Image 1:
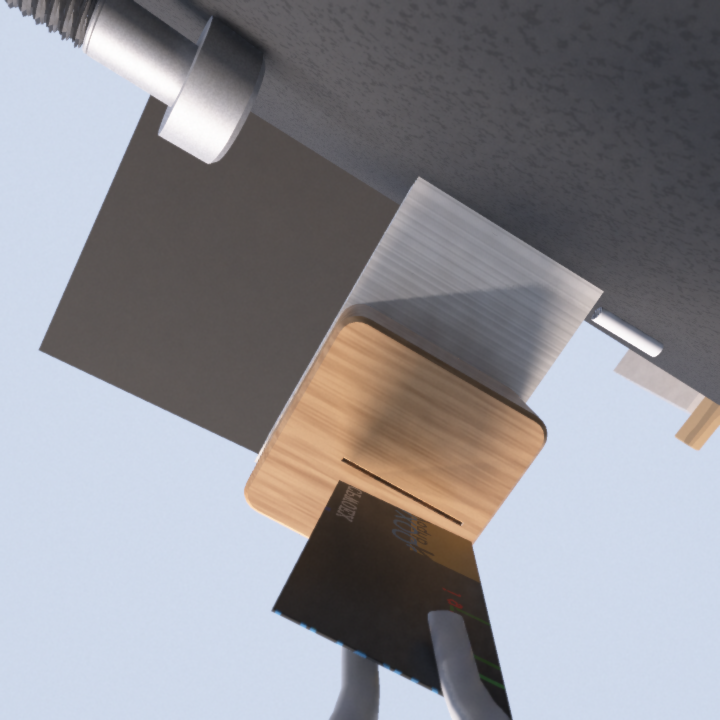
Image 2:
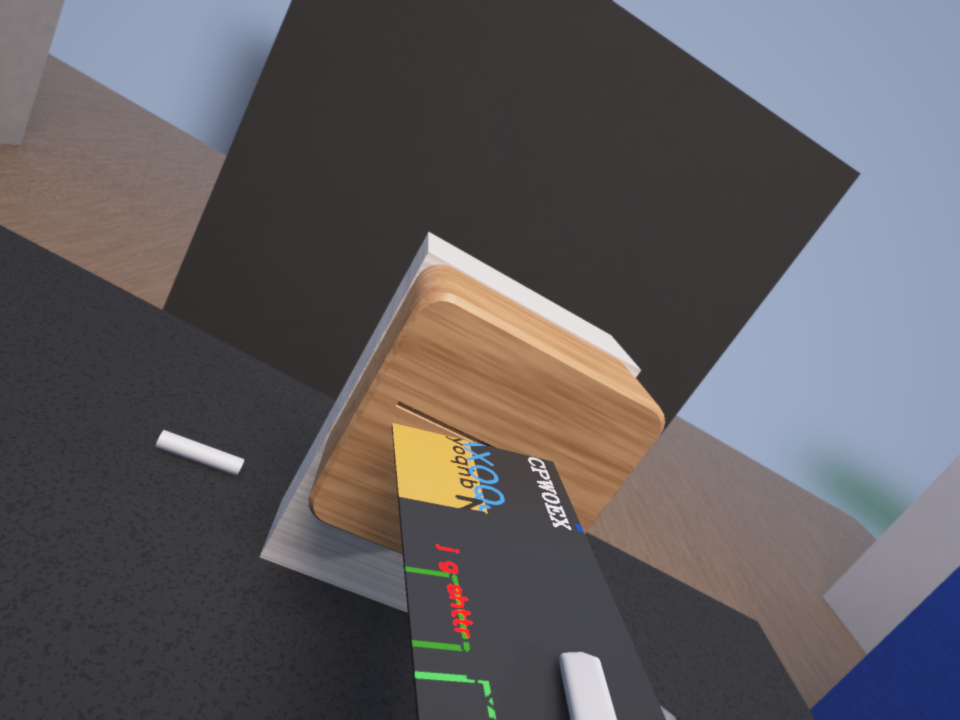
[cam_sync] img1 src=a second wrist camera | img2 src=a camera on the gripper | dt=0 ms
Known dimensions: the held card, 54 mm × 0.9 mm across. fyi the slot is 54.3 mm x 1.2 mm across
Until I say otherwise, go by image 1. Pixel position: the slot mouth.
(403, 492)

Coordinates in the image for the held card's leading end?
(404, 511)

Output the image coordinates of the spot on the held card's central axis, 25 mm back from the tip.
(401, 540)

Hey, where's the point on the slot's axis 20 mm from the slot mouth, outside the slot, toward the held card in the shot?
(406, 519)

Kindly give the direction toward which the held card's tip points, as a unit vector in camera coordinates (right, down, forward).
[0.12, -0.07, 0.99]

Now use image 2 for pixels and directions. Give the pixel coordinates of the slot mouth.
(474, 440)

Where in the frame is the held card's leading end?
(476, 443)

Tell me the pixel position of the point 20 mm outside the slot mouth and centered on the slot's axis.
(479, 475)

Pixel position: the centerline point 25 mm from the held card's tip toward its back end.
(492, 502)

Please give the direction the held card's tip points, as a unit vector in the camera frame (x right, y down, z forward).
[-0.18, -0.51, 0.84]

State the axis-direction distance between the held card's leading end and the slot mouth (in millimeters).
8.3

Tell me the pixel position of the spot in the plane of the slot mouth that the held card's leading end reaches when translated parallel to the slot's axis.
(474, 430)

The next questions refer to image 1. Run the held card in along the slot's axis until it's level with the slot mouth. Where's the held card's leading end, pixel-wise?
(402, 500)

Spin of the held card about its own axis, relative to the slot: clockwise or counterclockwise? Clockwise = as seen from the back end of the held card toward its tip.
Counterclockwise

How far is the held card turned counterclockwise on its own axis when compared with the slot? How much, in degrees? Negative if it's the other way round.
7

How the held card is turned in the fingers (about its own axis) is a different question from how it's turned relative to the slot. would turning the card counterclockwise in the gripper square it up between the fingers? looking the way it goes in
yes

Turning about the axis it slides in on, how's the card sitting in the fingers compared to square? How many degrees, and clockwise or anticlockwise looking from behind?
25 degrees clockwise

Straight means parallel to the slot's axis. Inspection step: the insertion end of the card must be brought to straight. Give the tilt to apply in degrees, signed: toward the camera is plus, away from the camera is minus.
10°

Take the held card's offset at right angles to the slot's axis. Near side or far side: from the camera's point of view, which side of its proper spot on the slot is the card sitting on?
Far side

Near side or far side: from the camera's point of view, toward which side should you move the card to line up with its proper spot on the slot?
Near side

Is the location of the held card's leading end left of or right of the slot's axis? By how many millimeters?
0.6 mm left

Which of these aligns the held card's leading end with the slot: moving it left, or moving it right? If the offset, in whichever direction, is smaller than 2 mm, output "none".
none
